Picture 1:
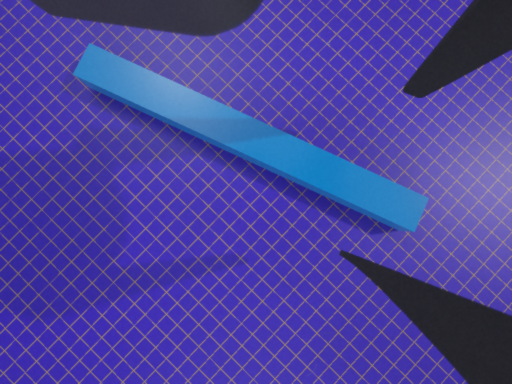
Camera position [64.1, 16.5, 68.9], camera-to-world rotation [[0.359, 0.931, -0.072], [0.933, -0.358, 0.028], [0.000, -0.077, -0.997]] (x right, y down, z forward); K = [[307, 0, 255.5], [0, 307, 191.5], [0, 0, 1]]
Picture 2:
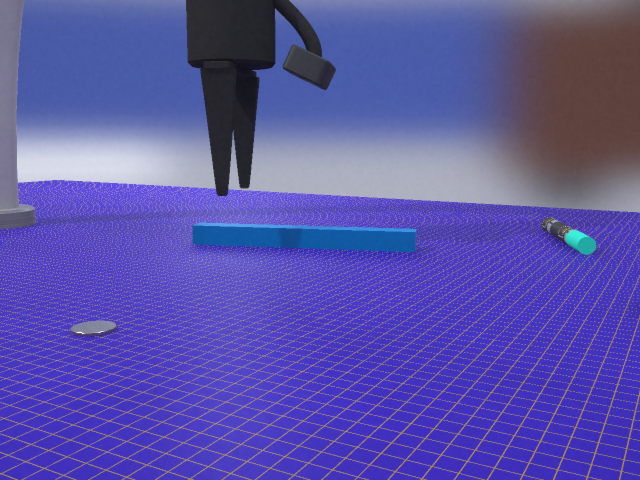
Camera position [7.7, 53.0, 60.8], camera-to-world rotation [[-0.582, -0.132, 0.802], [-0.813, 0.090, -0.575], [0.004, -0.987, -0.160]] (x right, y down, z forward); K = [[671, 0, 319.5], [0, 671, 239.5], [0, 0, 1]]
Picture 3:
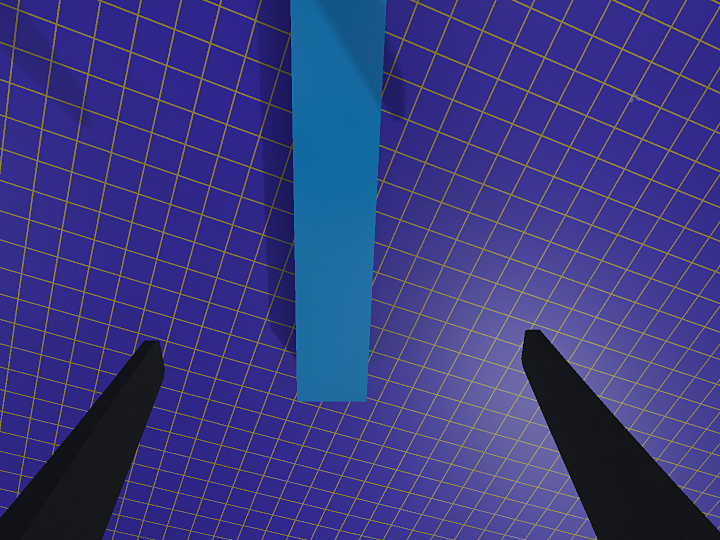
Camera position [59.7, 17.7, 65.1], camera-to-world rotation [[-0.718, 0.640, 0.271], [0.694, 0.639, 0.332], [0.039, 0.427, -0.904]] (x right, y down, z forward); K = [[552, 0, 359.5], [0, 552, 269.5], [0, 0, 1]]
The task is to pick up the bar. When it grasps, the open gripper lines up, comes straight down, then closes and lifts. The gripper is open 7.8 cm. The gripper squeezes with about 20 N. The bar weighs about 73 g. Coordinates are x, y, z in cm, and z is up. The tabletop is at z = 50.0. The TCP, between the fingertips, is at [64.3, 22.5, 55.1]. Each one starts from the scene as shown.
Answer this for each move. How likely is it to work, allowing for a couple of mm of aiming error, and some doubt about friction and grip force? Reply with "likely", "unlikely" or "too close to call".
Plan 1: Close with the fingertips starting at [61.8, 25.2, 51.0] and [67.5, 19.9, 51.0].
likely
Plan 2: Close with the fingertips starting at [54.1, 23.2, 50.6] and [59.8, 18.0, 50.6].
unlikely
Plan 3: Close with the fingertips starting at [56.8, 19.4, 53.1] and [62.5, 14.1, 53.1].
unlikely
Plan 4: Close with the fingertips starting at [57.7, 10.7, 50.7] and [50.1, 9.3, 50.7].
unlikely
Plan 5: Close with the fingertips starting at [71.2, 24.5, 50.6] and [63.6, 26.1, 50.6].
unlikely
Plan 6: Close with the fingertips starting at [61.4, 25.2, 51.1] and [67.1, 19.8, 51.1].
likely
